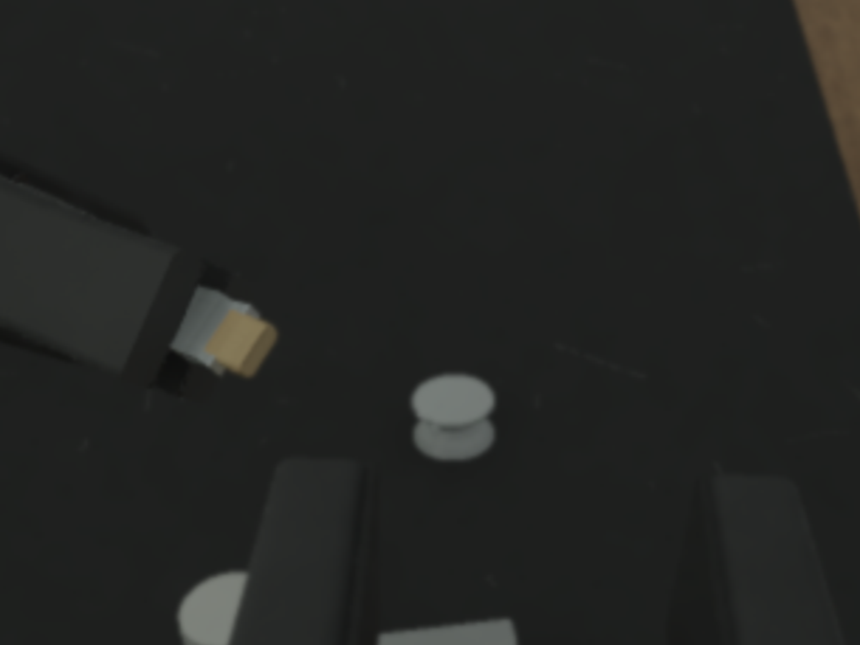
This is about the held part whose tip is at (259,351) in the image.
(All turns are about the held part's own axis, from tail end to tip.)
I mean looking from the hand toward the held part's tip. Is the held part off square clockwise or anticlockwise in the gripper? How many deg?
anticlockwise, 14°
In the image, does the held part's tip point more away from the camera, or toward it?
toward
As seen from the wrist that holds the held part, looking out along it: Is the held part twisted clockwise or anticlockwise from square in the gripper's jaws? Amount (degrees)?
anticlockwise, 14°
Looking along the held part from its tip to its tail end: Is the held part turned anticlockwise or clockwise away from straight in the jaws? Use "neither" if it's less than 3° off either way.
clockwise
